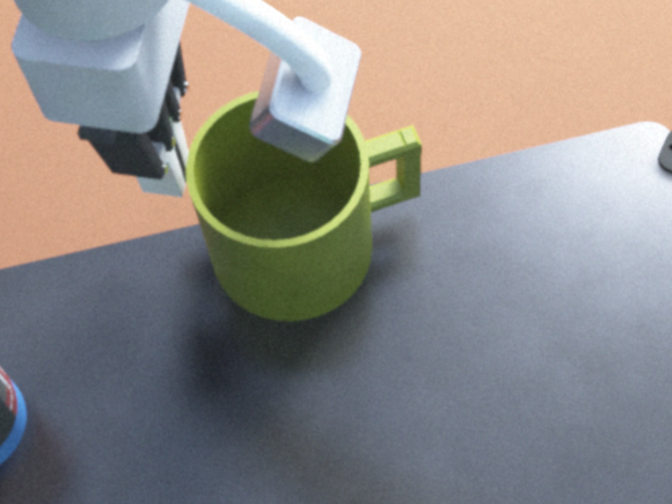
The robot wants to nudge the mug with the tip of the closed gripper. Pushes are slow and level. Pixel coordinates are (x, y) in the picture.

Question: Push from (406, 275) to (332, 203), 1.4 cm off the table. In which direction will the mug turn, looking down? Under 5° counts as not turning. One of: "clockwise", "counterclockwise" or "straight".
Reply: counterclockwise
